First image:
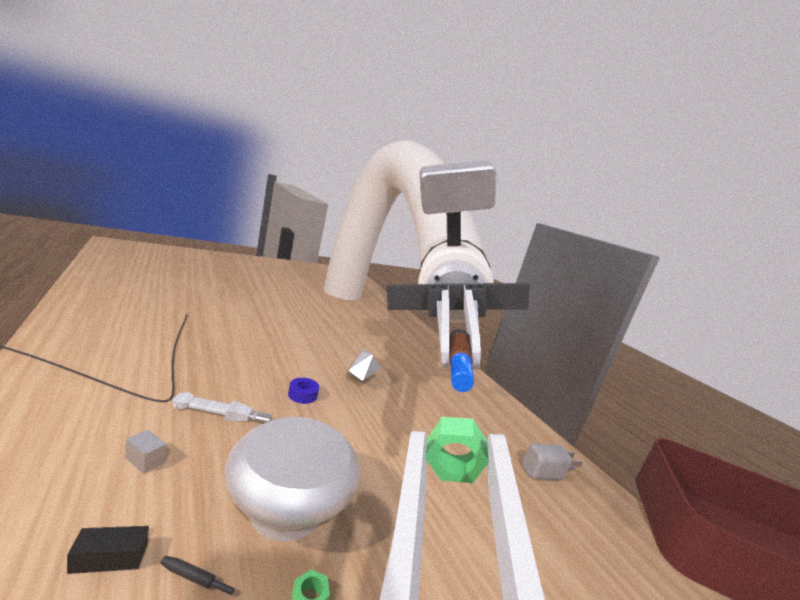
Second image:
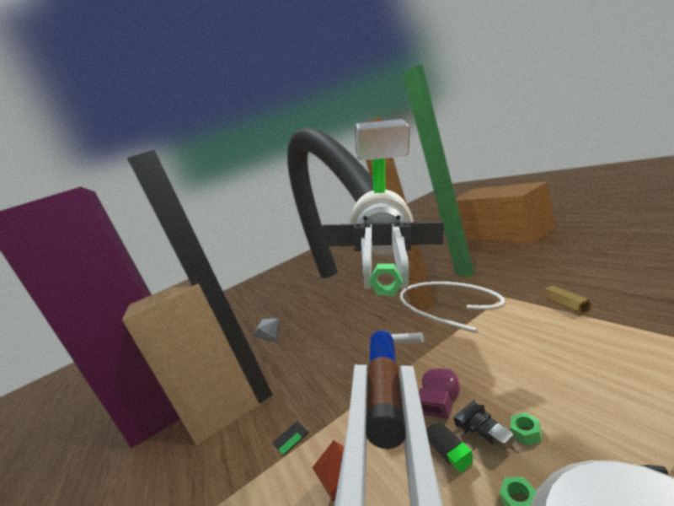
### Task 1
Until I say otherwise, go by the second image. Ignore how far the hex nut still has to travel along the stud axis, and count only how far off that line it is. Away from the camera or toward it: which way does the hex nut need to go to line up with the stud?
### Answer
away

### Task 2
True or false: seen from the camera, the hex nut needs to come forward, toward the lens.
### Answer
False

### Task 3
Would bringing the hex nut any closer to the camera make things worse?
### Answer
Yes

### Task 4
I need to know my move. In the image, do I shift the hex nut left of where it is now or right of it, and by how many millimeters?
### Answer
Left of it, 4.4 mm

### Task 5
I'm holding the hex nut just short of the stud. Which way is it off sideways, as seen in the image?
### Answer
Right.

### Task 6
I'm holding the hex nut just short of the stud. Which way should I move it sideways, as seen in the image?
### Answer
Left.
